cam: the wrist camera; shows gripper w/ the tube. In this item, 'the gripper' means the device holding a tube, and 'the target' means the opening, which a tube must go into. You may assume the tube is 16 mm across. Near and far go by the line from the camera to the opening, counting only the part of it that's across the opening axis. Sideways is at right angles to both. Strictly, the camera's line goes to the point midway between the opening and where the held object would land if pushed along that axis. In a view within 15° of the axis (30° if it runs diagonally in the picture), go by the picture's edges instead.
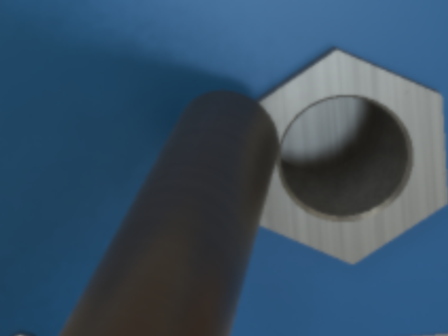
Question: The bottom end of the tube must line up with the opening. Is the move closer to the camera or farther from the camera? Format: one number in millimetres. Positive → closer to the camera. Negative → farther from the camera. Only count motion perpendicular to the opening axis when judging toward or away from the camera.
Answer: -12.4

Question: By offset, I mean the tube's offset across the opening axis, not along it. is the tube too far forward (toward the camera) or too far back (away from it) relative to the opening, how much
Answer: too far forward, 12.4 mm

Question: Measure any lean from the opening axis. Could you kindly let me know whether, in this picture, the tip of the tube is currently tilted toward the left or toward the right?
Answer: The tip is tilted toward the right.

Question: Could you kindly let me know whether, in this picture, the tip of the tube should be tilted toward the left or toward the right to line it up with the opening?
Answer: The tip should be tilted toward the left.

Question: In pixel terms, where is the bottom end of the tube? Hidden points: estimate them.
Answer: (226, 139)

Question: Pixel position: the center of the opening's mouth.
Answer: (345, 159)

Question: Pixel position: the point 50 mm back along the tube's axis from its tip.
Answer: (157, 312)

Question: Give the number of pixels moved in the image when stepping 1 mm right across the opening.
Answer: 6.4

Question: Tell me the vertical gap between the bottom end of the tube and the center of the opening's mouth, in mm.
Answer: 2.5 mm

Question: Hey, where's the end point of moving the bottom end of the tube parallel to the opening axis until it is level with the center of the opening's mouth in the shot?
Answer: (224, 133)

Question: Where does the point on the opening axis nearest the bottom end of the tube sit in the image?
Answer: (349, 165)

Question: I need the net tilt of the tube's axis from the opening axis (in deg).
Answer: 17 degrees
